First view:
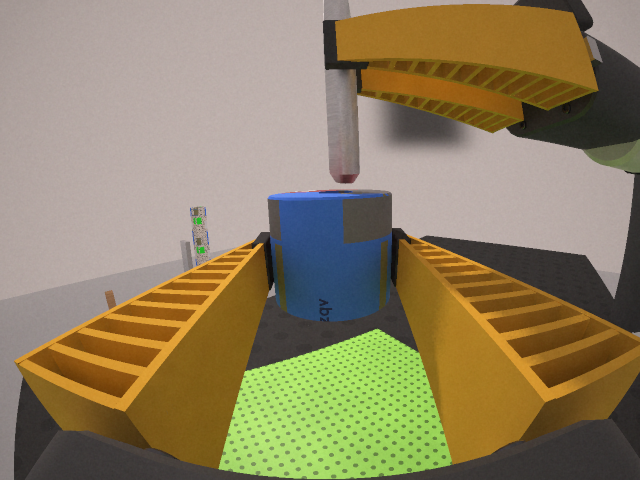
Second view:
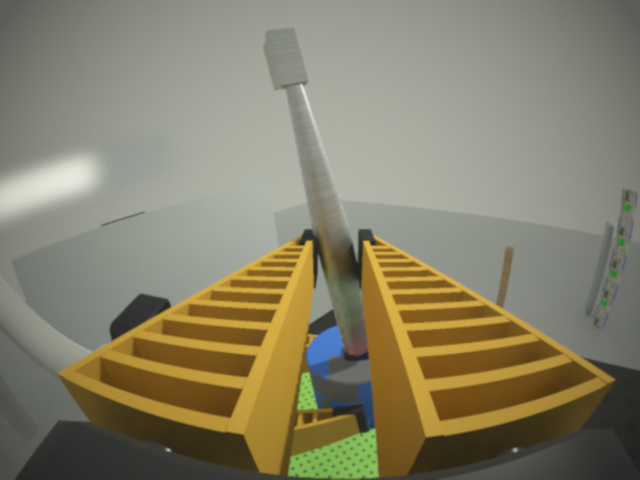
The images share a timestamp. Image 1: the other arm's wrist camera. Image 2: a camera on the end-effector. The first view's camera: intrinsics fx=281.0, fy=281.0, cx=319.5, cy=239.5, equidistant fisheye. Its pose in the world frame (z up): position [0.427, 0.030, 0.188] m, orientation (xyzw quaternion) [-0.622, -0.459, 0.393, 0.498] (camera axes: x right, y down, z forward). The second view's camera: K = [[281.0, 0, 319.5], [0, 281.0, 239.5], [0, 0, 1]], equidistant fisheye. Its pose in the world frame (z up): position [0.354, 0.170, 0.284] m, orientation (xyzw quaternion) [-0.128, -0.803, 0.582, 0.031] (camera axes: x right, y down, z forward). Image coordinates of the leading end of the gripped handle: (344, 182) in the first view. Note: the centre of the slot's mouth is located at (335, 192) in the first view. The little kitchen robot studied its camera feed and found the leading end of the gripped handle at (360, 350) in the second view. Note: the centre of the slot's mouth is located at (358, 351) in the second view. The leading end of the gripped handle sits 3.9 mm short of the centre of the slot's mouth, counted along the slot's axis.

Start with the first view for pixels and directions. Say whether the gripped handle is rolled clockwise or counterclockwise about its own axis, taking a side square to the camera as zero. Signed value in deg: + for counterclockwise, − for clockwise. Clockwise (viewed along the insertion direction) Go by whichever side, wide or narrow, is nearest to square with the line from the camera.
29.7

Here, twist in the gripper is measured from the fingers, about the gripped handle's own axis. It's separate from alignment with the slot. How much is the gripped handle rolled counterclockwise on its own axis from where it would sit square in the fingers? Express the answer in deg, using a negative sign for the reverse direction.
26.5

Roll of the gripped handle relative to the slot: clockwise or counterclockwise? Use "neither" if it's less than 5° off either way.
Counterclockwise

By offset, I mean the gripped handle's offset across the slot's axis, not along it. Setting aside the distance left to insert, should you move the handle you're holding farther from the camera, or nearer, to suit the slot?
Nearer

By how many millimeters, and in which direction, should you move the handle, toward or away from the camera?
1.0 mm toward the camera

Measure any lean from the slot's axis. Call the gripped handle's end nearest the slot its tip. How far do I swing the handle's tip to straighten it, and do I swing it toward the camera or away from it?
6.8°, toward the camera

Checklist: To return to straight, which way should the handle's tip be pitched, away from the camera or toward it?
The tip should be pitched 6.8° toward the camera.
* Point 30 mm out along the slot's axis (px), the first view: (332, 119)
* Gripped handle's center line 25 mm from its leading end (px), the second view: (350, 310)
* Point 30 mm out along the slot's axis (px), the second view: (354, 302)
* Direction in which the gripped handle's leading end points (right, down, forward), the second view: [0.24, 0.92, 0.30]
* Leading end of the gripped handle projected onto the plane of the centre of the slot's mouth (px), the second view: (360, 356)
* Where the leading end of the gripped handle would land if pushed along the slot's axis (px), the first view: (344, 191)

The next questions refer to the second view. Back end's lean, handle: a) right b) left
b
